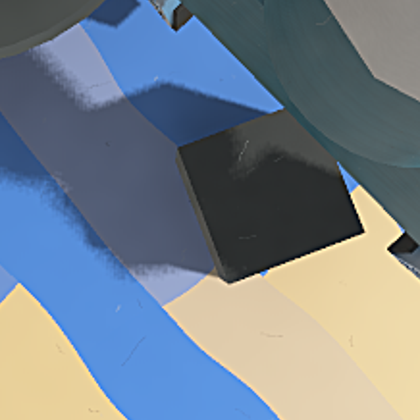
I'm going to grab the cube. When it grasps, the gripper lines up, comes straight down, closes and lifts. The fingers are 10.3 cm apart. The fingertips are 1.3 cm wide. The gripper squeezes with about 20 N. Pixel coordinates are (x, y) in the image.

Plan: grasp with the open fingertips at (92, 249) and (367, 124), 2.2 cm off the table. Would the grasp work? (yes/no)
yes
